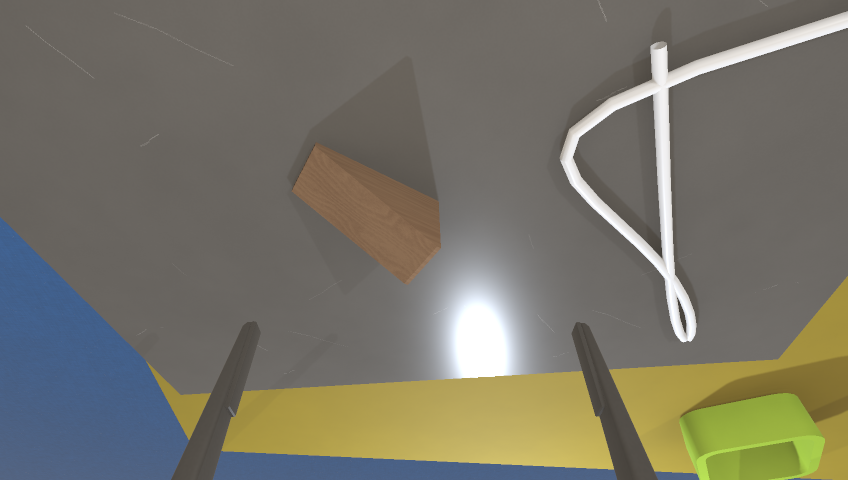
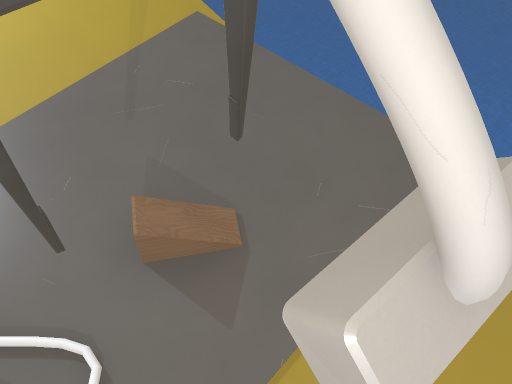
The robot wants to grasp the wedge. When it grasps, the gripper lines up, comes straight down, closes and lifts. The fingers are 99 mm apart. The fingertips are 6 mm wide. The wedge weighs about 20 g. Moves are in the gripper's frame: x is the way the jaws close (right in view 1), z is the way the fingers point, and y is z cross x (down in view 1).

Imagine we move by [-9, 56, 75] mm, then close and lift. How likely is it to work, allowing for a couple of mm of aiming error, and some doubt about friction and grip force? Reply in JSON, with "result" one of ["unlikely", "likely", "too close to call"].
{"result": "unlikely"}

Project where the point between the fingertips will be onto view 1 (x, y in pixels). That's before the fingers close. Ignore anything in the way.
[399, 269]

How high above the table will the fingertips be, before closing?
14 mm

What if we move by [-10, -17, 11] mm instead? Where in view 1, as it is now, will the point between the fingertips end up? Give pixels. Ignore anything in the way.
[383, 264]

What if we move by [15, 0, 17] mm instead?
[461, 286]

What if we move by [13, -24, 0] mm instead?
[465, 276]

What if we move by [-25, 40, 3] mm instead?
[350, 381]

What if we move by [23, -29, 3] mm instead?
[502, 257]

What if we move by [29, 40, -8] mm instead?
[496, 407]

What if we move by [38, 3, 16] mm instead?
[525, 293]

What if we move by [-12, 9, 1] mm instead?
[380, 340]
